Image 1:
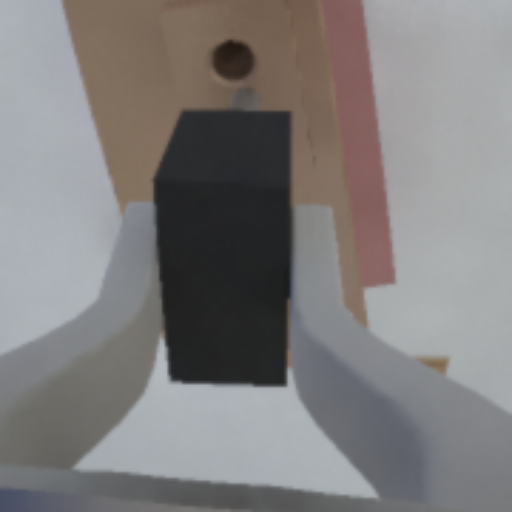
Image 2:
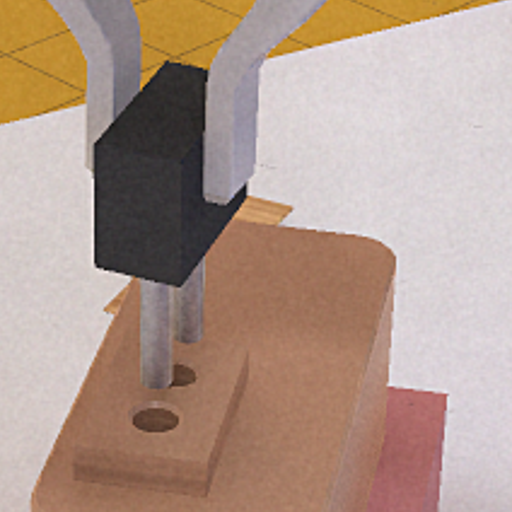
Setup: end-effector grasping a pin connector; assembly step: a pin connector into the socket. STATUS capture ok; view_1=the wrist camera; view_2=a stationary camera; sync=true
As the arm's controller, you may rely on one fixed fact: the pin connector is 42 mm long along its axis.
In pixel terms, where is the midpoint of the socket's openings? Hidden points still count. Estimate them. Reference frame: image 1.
[239, 98]
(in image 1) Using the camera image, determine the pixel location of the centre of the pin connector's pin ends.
[246, 138]
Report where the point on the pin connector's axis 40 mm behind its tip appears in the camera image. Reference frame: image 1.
[226, 281]
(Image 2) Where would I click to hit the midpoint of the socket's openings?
[164, 393]
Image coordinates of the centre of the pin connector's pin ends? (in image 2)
[172, 356]
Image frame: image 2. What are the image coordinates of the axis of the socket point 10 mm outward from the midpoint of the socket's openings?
[166, 335]
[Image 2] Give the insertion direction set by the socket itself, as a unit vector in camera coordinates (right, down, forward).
[-0.06, 0.90, 0.43]
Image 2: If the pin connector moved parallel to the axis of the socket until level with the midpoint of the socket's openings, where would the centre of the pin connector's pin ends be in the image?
[172, 373]
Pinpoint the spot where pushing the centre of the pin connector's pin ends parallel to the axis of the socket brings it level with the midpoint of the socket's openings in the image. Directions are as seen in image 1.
[247, 130]
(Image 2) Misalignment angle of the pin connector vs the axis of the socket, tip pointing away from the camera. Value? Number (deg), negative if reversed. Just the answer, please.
+4
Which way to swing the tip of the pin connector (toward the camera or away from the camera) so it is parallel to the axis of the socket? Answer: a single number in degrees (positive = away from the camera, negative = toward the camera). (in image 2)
-4
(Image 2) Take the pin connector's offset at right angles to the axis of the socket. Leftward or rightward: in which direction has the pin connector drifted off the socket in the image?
Rightward
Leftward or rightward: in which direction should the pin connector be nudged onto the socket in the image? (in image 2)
Leftward
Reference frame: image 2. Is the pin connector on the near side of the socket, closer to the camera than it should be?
No
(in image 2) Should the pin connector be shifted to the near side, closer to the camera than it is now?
Yes
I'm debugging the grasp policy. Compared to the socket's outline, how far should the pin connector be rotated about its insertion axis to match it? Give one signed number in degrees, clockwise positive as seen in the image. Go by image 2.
-10°
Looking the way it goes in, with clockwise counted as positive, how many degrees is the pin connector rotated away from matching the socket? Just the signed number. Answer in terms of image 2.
+10
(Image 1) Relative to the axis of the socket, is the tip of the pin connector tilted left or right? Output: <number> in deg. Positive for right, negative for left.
+1
